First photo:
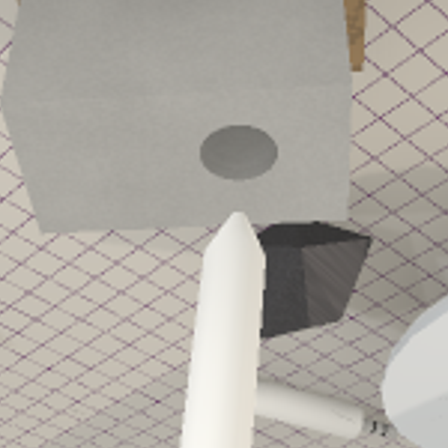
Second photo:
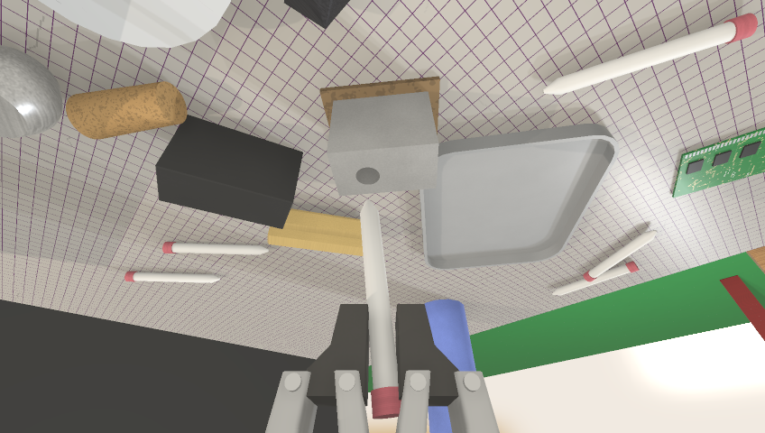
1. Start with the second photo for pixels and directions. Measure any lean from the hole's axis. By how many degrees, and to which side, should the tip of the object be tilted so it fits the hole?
5° to the right

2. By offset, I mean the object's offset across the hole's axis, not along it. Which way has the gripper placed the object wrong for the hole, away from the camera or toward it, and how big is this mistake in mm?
Away from the camera, 2 mm.

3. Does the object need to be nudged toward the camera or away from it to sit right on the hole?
Toward it

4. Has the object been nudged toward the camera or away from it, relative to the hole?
Away from it
